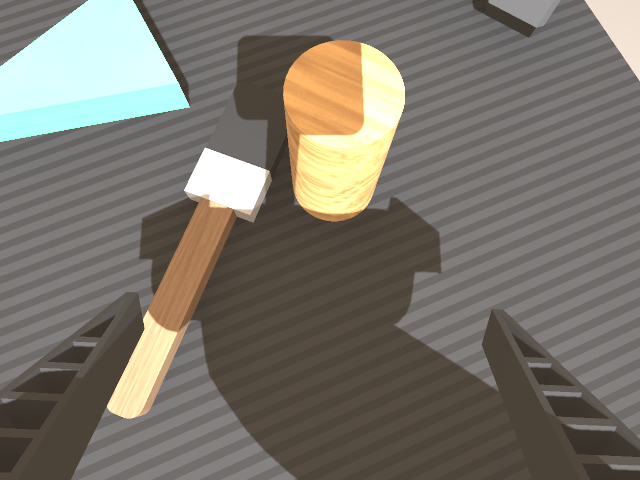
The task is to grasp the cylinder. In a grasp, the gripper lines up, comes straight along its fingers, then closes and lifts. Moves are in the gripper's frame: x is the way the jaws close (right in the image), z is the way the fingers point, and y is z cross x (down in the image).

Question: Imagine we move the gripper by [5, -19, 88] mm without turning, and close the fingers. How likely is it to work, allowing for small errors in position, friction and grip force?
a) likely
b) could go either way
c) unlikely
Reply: a
